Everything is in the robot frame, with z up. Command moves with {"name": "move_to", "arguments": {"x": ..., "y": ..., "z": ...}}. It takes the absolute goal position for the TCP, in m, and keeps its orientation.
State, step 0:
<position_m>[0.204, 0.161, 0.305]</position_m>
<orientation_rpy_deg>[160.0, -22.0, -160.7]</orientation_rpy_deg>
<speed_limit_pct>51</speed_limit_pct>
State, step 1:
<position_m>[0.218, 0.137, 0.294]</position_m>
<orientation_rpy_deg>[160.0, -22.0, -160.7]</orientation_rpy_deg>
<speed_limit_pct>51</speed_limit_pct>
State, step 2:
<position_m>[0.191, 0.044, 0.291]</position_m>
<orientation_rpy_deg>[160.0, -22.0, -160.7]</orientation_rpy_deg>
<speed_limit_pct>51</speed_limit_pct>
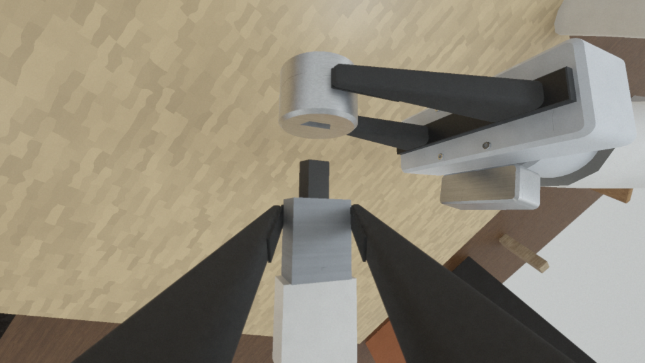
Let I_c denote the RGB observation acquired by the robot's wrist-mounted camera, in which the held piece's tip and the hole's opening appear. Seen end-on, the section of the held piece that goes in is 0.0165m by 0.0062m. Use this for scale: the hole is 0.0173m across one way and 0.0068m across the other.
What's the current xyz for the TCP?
[0.191, 0.044, 0.291]
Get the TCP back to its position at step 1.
{"name": "move_to", "arguments": {"x": 0.218, "y": 0.137, "z": 0.294}}
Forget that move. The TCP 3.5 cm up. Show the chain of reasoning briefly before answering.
Now at [0.191, 0.044, 0.291]
Move by [0.000, 0.000, 0.035]
x: 0.191 + 0.000 = 0.191
y: 0.044 + 0.000 = 0.044
z: 0.291 + 0.035 = 0.326
So: {"name": "move_to", "arguments": {"x": 0.191, "y": 0.044, "z": 0.326}}
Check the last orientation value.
[160.0, -22.0, -160.7]
